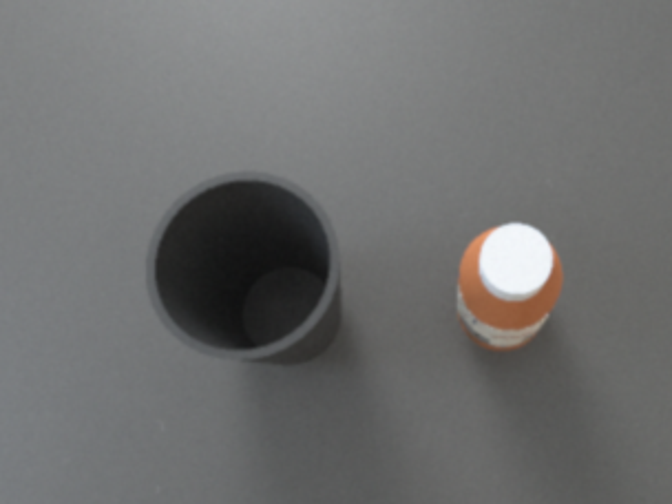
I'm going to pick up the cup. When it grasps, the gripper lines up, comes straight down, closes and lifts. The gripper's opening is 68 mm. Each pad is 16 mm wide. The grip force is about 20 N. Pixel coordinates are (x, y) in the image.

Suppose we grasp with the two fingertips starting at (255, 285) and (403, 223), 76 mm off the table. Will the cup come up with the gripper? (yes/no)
yes
